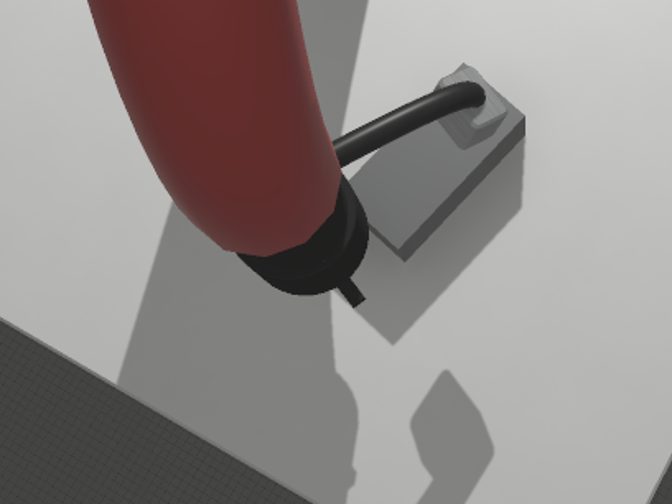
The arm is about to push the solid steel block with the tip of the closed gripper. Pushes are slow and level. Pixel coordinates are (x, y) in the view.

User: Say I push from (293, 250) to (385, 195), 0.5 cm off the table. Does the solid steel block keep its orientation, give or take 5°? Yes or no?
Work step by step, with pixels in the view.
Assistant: In the view, it goes mostly right.
The center of mass is at (434, 163). Projected to the push's height, it's at (435, 169).
The push's line passes through the center of mass.
Pushing right, through the center of mass, slides it with almost no turn.
Answer: Yes
